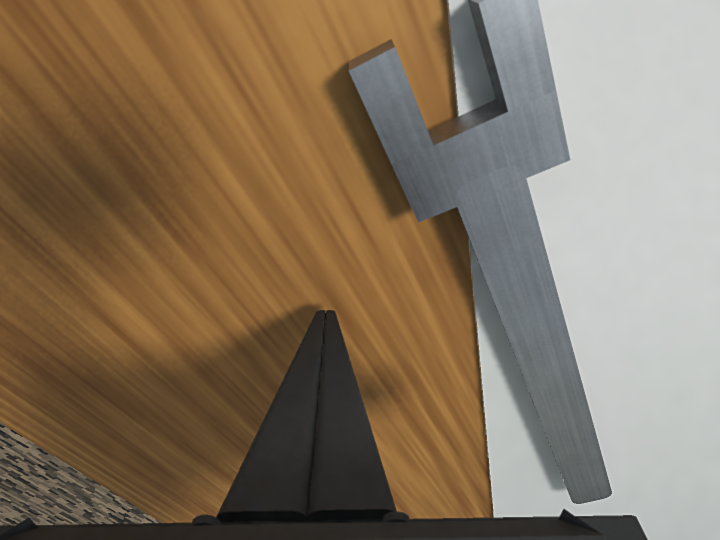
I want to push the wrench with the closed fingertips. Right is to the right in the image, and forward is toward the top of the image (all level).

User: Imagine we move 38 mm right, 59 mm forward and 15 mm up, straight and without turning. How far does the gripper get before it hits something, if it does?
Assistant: All the way
